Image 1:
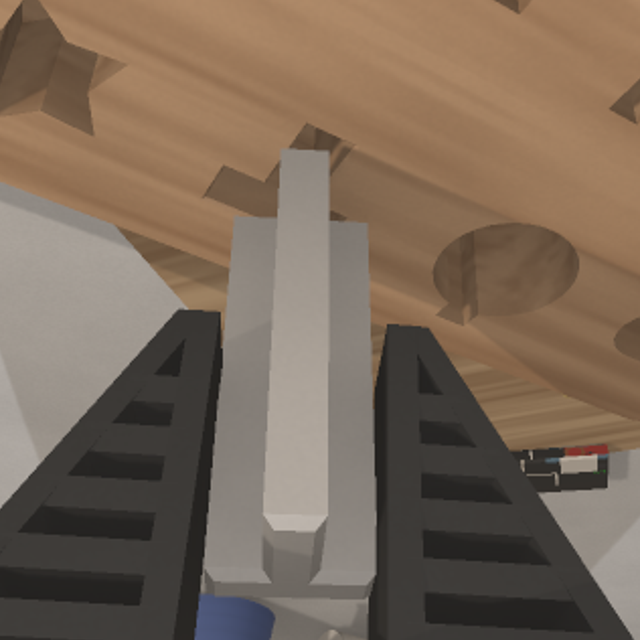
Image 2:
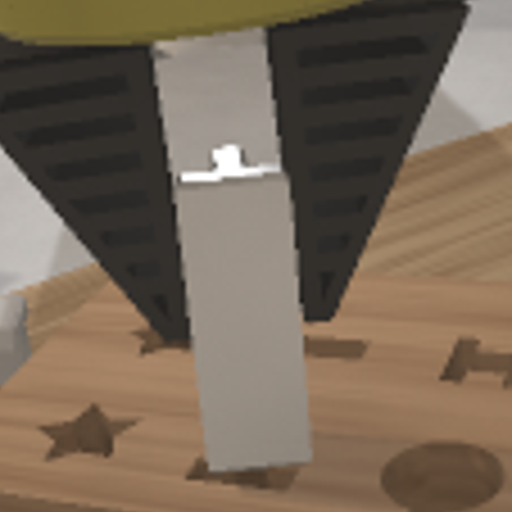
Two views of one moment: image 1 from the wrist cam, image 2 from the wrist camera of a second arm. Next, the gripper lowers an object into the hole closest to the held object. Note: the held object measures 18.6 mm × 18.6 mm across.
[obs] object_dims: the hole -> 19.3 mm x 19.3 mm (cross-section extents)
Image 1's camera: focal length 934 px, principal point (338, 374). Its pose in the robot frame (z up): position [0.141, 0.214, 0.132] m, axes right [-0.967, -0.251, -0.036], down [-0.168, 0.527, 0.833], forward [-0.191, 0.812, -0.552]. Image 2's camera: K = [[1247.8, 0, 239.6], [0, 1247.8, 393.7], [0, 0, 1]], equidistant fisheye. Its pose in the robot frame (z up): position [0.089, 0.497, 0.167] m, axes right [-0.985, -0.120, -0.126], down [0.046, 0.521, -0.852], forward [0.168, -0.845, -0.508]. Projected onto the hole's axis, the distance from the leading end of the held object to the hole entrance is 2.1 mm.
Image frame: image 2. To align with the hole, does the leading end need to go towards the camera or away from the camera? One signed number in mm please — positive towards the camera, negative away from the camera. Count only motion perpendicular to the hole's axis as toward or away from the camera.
-1
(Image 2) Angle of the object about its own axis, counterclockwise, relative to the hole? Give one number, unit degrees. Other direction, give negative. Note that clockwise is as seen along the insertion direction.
26
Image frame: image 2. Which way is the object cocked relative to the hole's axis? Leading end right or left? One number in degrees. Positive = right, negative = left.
-2
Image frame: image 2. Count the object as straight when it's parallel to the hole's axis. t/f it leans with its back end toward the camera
false
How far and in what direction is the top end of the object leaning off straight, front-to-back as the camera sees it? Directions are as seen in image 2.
3° away from the camera
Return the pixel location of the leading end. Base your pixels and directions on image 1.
(302, 197)
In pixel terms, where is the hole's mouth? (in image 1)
(297, 182)
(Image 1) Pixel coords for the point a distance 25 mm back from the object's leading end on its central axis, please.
(298, 340)
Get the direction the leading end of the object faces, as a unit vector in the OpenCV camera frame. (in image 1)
[0.00, -0.81, 0.59]
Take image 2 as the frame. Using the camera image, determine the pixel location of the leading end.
(257, 445)
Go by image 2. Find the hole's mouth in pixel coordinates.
(254, 454)
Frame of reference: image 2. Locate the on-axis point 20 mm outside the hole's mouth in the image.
(240, 361)
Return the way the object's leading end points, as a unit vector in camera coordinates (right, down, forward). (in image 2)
[0.09, 0.88, 0.47]
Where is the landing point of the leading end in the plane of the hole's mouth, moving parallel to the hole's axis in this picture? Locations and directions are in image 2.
(258, 455)
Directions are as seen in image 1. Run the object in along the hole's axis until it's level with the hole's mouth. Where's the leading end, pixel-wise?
(303, 186)
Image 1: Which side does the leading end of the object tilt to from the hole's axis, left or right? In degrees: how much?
2° left
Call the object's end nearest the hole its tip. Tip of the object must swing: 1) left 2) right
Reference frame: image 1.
2
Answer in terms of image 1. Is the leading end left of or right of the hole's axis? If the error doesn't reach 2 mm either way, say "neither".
neither
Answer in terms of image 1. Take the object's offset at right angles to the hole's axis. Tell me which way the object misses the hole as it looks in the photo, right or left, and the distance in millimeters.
Right, 1 millimeter
